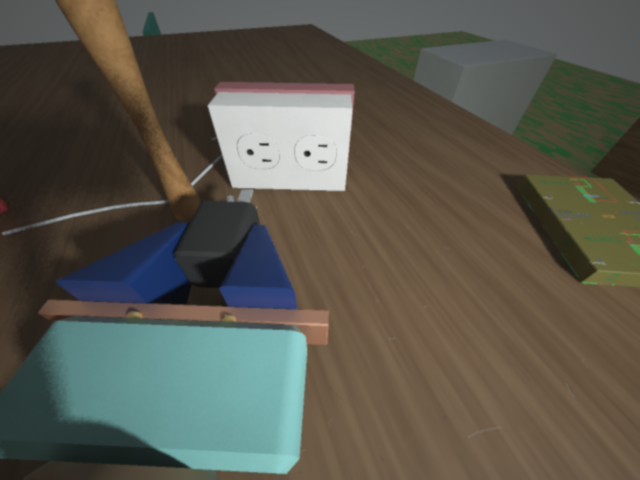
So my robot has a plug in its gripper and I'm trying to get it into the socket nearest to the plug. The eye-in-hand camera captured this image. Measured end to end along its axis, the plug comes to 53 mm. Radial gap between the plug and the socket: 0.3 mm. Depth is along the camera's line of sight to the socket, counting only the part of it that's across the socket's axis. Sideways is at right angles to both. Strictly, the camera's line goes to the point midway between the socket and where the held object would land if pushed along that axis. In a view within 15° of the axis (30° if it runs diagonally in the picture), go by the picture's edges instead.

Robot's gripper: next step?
It's lined up and straight, so guide it straight in.
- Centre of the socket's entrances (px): (258, 152)
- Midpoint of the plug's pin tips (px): (241, 198)
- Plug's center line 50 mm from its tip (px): (215, 267)
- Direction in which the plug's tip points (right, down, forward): [0.04, -0.74, 0.67]
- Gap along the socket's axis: 51.8 mm
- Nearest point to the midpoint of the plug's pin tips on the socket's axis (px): (241, 198)
